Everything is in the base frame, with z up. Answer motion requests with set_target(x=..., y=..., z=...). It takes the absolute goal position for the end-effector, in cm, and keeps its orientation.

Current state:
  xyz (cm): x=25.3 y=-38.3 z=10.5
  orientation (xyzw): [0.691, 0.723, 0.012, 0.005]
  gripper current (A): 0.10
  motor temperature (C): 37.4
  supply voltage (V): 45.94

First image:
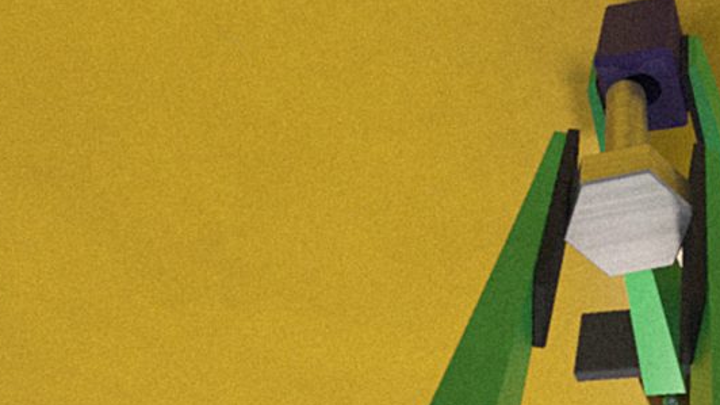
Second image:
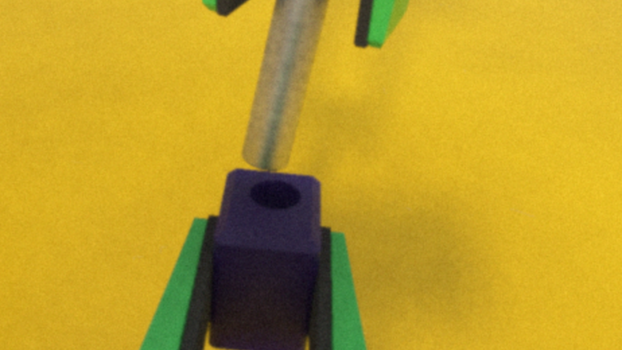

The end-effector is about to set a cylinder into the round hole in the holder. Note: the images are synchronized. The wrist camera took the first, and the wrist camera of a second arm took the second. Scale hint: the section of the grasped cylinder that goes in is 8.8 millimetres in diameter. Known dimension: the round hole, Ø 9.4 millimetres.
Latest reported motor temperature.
37.4 C
